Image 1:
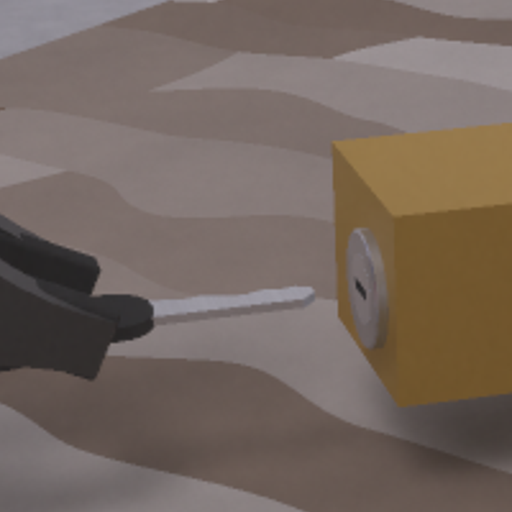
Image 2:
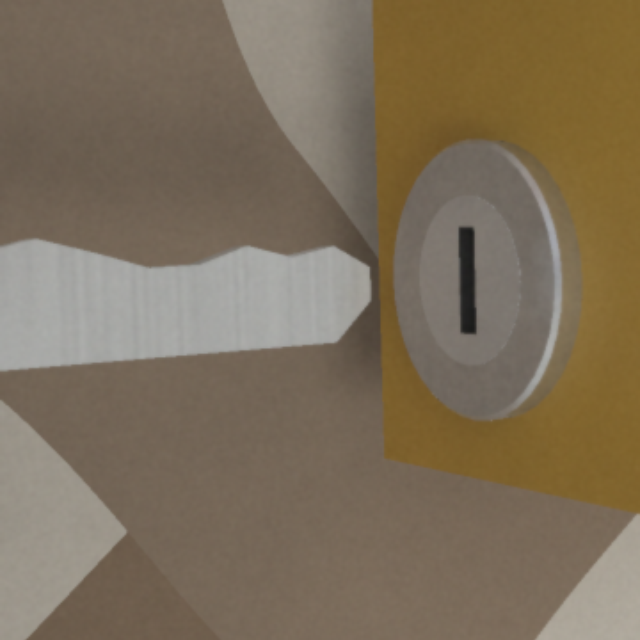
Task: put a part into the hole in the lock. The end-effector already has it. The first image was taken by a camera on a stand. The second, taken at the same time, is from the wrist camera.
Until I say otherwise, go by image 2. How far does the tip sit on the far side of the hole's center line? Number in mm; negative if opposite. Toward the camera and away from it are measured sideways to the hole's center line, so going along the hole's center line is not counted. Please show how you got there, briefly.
Image 2: tip at (364, 283), hole at (467, 280)
Image 1: tip at (313, 293), hole at (361, 289)
Let g be the gap along the axis, d the offset away from image 2's camera, and s the offset downward in image 2
s ≈ -0.1 mm
In image 2 it looks 8.1 mm out along the axis: 0.82 g + 0.57 d = 8.1
In image 1 it looks -0.2 mm across the axis (down is positive): 0.94 d + 0.34 s = -0.2
Solving: g = 10.0 mm, d = -0.2 mm
Answer: -0.2
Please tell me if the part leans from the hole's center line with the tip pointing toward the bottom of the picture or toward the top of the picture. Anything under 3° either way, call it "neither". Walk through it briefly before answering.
Tip at (364, 283)
20 mm back along its center line: (87, 295)
If it were straight, that would be at (87, 294)
The difference has a component of 0.8 px toward the bottom of the picture
At about 15.02 px/mm, that's 0.8 / 15.02 = 0.1 mm
Its rear end leans asin(0.1 / 20) = 0° that way
Answer: neither
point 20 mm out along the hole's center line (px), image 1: (264, 300)
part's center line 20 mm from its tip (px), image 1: (216, 305)
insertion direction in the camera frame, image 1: [0.98, -0.10, 0.18]
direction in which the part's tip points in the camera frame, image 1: [0.98, -0.10, 0.18]
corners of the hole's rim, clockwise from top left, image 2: (458, 227), (474, 226), (477, 334), (460, 333)
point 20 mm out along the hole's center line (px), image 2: (236, 289)
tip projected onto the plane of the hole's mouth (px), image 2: (468, 279)
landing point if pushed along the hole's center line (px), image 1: (360, 288)
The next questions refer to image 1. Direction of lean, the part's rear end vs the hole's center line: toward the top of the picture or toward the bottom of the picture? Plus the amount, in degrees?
0°
